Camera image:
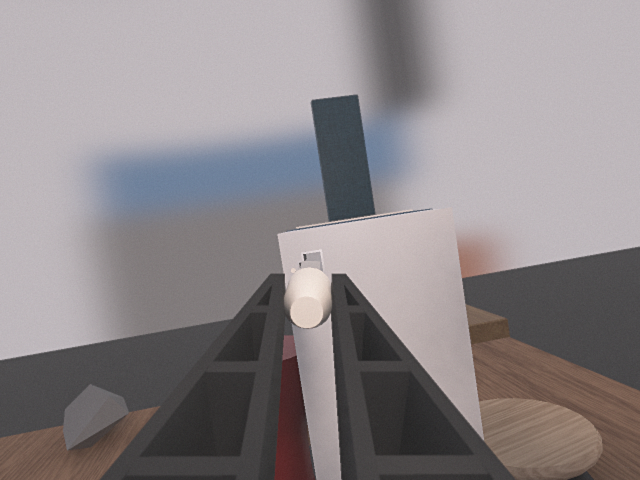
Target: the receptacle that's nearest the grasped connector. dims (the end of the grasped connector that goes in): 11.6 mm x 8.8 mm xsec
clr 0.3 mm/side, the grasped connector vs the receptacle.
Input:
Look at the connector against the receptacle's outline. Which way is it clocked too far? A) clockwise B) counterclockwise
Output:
A
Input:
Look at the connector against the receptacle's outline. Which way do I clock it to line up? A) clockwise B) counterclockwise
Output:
B
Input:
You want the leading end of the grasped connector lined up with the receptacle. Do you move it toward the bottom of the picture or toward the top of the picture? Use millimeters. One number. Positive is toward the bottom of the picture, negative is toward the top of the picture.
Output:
-1.0
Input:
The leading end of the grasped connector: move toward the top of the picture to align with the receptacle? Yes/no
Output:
Yes
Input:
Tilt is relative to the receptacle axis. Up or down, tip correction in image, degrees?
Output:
Down 8°
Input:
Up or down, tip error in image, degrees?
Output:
Up 8°
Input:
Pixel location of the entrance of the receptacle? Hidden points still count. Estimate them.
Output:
(313,267)
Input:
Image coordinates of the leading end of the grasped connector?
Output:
(310,276)
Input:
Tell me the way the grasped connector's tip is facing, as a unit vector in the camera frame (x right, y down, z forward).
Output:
[0.02, -0.20, 0.98]
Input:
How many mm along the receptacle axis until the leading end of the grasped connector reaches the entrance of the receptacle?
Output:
Unclear when looking along the axis: roughly 14 to 33 mm. A side view would settle it.
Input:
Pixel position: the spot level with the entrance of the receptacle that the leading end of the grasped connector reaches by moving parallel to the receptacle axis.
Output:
(313,269)
